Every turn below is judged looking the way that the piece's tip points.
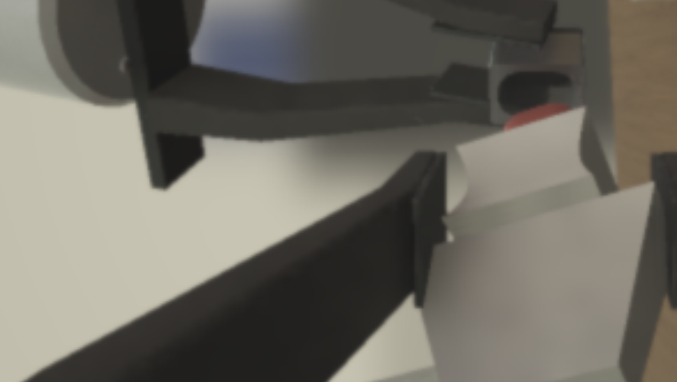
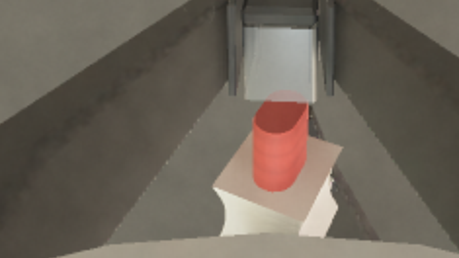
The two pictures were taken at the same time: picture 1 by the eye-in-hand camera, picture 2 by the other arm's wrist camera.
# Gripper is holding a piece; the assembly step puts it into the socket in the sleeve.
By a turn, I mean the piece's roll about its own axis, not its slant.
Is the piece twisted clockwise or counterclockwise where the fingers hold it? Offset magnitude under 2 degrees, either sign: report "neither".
Counterclockwise
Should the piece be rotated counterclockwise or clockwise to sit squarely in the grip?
Clockwise
